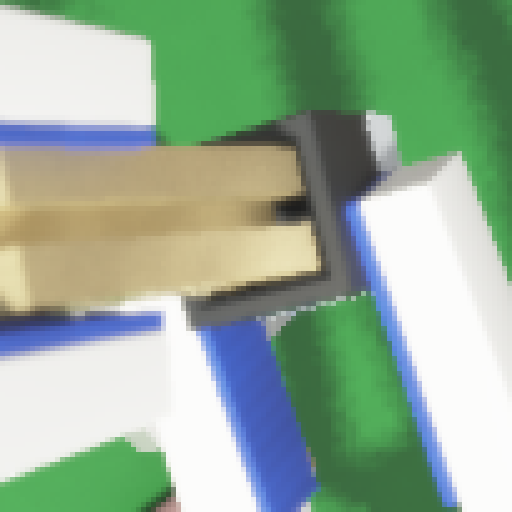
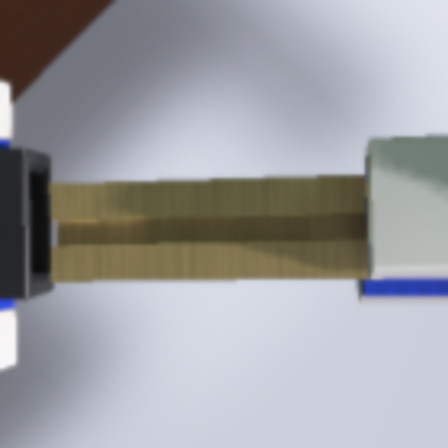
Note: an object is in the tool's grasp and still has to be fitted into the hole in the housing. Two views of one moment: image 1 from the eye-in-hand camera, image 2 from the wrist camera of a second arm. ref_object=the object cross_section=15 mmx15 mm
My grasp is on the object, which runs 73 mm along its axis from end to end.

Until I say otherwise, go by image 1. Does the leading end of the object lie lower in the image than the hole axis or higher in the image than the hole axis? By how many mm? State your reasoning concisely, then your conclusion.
Tip at (250, 220), hole at (246, 223)
Gap along the axis ≈ 2.9 mm
Pushed straight in, it lands at (259, 220)
Its miss has a component of 2.4 px toward the top of the picture
Scale that way ≈ 8.11 px/mm
Offset = 2.4 / 8.11 = 0.3 mm
=> 0.3 mm higher

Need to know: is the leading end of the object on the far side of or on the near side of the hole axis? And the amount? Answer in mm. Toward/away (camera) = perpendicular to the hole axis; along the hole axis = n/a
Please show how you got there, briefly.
Image 1: tip at (250, 220), hole at (246, 223)
Image 2: tip at (59, 234), hole at (40, 223)
Let g be the gap along the axis, d the offset away from image 1's camera, and s the offset downward in image 1
s ≈ -0.3 mm
In image 1 it looks -0.5 mm out along the axis: 0.38 g + 0.92 d = -0.5
In image 2 it looks 2.8 mm out along the axis: 0.98 g + 0.03 d - 0.17 s = 2.8
Solving: g = 2.9 mm, d = -1.7 mm
=> 1.7 mm to the near side

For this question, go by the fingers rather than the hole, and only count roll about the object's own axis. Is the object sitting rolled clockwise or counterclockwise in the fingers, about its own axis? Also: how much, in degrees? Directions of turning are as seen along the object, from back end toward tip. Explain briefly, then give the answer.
Across its tip, its midline runs from (238, 160) to (262, 281)
Square in the fingers, that would run from (246, 159) to (254, 282)
So it's rolled about 8° counterclockwise
=> 8 degrees counterclockwise

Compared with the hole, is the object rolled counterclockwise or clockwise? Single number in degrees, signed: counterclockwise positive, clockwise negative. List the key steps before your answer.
Across its tip, its midline runs from (238, 160) to (262, 281)
Matched to the hole, that would run from (236, 161) to (264, 280)
So it's rolled about 2° clockwise
=> -2
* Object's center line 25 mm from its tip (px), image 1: (164, 226)
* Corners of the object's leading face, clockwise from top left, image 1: (183, 174), (294, 147), (319, 269), (207, 293)
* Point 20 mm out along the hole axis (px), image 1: (179, 228)
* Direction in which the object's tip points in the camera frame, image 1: [0.45, -0.04, 0.89]
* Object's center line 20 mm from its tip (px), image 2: (189, 231)
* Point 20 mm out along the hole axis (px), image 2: (169, 220)
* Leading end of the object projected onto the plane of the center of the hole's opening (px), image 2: (41, 234)
